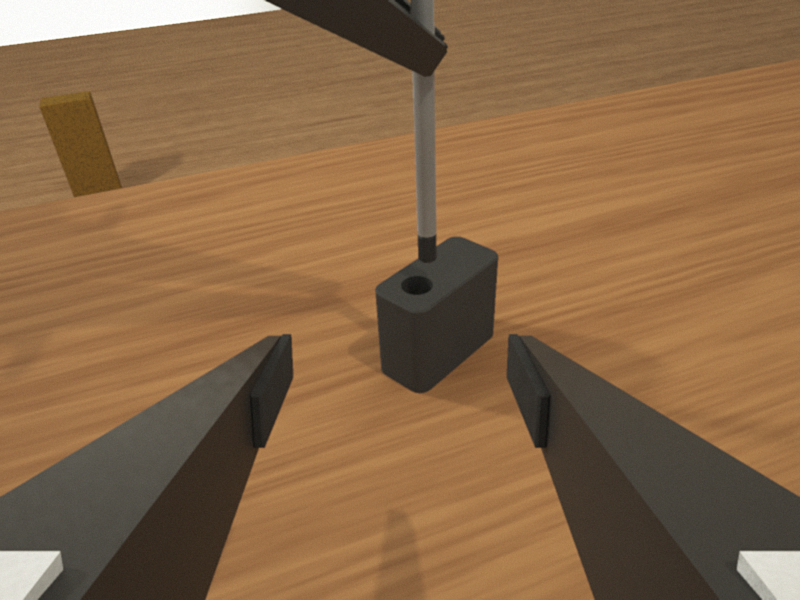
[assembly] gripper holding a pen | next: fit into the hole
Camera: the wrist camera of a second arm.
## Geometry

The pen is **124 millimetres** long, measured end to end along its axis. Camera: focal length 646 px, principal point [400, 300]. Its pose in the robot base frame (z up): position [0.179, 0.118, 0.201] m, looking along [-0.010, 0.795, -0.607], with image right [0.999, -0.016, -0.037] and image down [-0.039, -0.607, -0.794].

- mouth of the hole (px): [416, 285]
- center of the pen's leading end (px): [427, 259]
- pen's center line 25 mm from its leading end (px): [426, 203]
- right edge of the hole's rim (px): [433, 284]
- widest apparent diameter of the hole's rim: 32 px
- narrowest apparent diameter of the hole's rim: 19 px
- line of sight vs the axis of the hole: 54°
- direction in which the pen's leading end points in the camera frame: [0.04, 0.82, 0.57]
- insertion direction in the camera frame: [0.04, 0.79, 0.61]
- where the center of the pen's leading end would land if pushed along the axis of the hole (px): [427, 280]
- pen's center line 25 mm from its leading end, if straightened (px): [426, 204]
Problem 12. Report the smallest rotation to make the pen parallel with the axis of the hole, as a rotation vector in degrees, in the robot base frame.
[3, 0, 0]
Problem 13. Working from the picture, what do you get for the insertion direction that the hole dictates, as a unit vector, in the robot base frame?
[0.00, 0.00, -1.00]
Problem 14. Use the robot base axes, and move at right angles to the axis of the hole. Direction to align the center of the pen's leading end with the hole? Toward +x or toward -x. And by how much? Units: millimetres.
4.6 mm -x
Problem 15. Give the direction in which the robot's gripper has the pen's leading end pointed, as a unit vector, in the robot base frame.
[0.00, -0.04, -1.00]
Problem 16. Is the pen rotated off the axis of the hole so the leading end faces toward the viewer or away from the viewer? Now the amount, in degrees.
3° toward
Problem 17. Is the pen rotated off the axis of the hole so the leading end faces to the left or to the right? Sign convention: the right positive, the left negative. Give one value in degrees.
0
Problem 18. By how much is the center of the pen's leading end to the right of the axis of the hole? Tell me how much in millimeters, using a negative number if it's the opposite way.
+4.5
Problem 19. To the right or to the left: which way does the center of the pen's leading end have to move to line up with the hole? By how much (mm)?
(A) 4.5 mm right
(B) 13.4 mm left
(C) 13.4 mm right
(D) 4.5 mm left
D
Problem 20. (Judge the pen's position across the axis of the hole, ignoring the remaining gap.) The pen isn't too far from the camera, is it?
Yes, it is.
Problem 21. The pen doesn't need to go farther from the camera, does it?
No, it doesn't.
